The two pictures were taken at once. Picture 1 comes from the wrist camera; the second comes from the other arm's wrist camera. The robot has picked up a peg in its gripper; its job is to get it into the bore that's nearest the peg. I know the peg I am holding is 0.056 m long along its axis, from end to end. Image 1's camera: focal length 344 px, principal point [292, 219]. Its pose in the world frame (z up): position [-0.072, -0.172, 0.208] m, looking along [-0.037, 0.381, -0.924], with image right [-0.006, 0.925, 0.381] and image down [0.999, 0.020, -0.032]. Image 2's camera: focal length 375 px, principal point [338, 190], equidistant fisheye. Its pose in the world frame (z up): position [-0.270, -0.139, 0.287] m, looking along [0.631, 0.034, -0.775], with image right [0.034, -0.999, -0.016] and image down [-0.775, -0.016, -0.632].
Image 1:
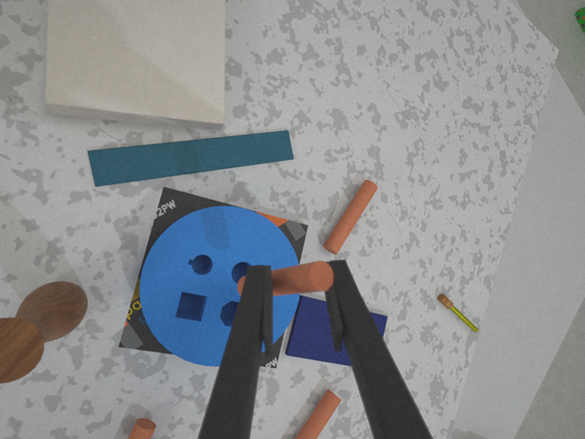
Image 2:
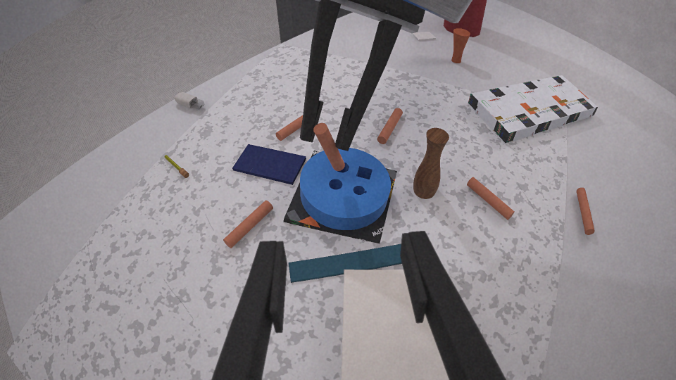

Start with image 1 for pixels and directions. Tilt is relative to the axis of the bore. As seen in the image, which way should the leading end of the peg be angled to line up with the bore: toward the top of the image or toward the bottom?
top
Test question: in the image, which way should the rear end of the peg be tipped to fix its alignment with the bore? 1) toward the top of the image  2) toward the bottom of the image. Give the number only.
2
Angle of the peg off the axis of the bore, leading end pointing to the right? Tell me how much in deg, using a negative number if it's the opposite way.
-18
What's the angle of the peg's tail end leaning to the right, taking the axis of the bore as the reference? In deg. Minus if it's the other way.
18
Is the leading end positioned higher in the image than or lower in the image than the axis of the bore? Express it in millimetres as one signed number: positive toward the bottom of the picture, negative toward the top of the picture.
4.5
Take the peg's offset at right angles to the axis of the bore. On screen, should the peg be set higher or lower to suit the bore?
higher
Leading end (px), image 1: [247, 286]
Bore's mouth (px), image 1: [243, 273]
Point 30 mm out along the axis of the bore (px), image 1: [253, 279]
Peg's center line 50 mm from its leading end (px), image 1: [311, 277]
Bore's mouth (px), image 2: [335, 184]
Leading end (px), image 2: [338, 165]
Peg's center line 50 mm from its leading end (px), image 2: [322, 133]
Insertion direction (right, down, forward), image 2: [-0.07, 0.61, 0.79]
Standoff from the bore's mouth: 20.8 mm
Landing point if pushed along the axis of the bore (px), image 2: [337, 180]
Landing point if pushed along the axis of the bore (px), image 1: [240, 281]
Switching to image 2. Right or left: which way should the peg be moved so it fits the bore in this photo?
left
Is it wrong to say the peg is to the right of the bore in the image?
No
